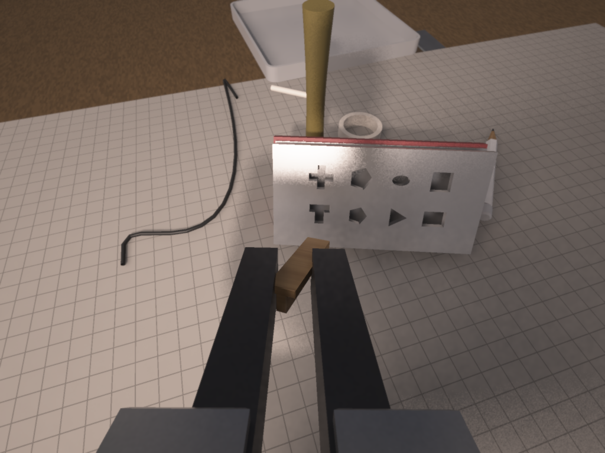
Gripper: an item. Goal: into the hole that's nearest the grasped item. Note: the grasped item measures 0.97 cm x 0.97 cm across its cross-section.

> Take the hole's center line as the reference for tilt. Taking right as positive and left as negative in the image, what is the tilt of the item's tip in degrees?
17.1°
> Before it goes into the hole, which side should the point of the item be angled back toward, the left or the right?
It should be angled back toward the left.
